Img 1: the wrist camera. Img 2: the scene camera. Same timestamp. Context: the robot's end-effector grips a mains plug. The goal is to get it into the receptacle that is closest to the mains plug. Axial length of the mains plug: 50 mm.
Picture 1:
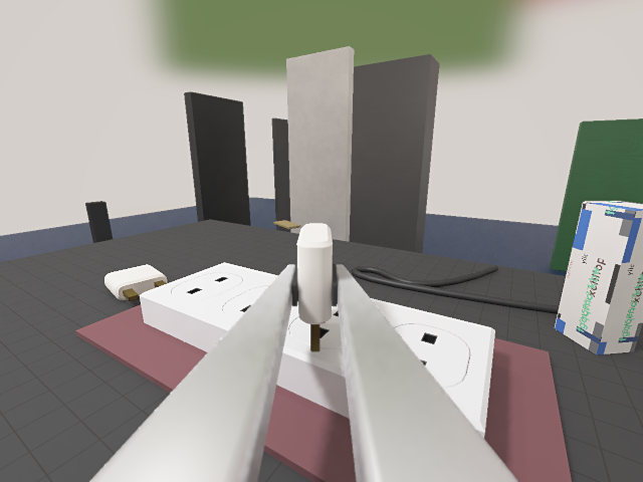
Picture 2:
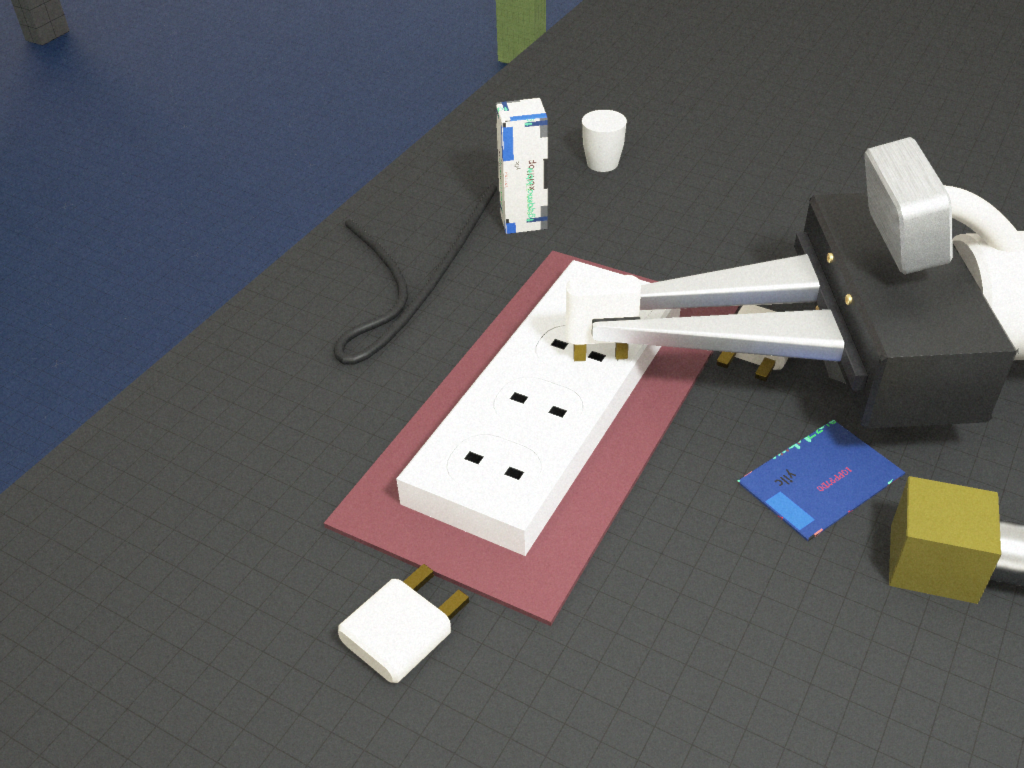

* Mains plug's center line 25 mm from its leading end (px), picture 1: (315, 285)
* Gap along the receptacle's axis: 0.2 mm

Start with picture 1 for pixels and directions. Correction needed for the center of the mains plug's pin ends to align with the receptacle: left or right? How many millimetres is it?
7.5 mm right

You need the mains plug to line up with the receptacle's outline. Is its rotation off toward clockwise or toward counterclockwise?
It's off toward counterclockwise.

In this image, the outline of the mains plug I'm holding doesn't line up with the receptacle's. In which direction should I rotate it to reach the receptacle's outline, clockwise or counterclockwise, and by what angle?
Clockwise, 31°.
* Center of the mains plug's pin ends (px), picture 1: (315, 334)
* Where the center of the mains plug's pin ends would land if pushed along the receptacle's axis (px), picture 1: (315, 334)
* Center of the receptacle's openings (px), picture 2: (578, 350)
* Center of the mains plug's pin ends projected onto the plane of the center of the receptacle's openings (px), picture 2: (600, 358)
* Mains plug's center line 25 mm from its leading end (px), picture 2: (601, 322)

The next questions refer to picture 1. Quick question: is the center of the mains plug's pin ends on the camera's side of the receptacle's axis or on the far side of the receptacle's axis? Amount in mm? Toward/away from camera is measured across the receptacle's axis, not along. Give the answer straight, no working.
11.2 mm to the camera's side

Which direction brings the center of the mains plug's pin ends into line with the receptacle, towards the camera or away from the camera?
Away
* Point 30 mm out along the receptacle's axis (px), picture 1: (331, 267)
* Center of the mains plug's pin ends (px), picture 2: (600, 358)
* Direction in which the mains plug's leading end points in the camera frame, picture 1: [0.00, 0.96, 0.27]
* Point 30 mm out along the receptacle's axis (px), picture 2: (579, 306)
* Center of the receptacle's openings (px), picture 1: (331, 322)
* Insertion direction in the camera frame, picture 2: [0.03, 0.72, 0.69]
